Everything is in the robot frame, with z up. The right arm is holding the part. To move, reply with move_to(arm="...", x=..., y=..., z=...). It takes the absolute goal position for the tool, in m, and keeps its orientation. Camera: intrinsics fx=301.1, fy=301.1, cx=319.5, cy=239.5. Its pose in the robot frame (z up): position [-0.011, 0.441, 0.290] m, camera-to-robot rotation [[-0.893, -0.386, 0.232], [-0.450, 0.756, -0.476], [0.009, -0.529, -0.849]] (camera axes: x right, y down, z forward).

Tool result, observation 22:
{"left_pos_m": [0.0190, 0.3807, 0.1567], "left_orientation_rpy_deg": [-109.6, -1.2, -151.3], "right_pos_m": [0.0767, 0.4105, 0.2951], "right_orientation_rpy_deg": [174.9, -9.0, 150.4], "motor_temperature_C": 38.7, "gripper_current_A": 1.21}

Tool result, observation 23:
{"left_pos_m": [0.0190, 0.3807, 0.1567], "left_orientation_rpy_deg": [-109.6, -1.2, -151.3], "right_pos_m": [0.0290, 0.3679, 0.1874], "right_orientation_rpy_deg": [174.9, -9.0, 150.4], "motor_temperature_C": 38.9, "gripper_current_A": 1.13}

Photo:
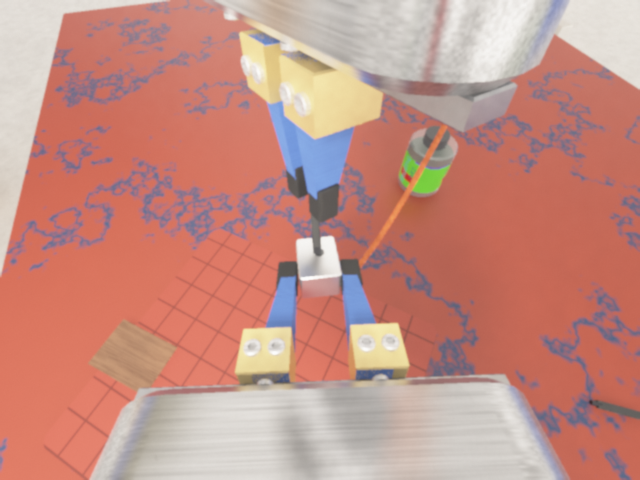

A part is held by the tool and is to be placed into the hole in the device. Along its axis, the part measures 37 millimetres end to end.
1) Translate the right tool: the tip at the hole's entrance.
move_to(arm="right", x=0.0284, y=0.3671, z=0.1865)

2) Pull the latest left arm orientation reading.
[-109.6, -1.2, -151.3]
